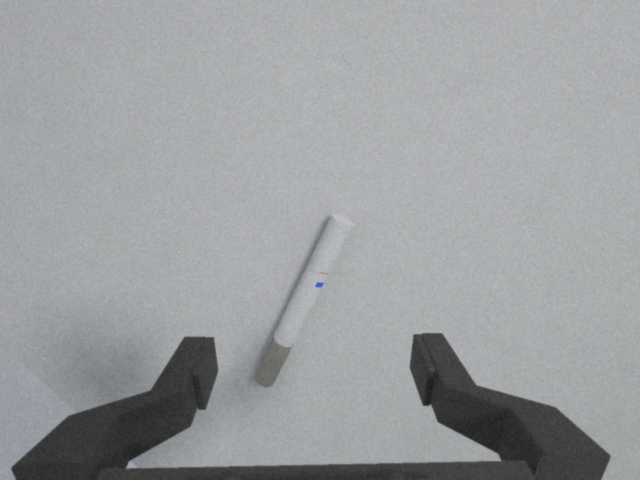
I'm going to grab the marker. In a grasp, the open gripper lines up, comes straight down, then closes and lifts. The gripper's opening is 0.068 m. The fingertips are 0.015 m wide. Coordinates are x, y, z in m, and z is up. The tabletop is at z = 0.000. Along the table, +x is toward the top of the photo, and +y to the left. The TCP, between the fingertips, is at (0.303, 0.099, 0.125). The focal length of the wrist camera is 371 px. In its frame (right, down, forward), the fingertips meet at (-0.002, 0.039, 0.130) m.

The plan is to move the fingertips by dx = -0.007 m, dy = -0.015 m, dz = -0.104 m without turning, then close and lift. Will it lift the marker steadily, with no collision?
No.

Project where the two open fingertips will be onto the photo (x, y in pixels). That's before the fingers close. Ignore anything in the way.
(282, 249) and (392, 248)

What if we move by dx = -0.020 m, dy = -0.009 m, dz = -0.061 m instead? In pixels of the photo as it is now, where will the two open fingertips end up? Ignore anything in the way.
(265, 305) and (395, 303)

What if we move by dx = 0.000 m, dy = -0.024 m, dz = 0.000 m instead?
(285, 352) and (478, 349)

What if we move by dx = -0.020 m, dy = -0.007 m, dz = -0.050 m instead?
(259, 319) and (397, 317)

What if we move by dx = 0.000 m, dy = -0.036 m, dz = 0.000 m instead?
(320, 352) and (512, 349)

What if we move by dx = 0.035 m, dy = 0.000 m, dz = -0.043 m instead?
(232, 217) and (393, 215)

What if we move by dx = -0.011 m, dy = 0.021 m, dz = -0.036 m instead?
(191, 319) and (342, 317)
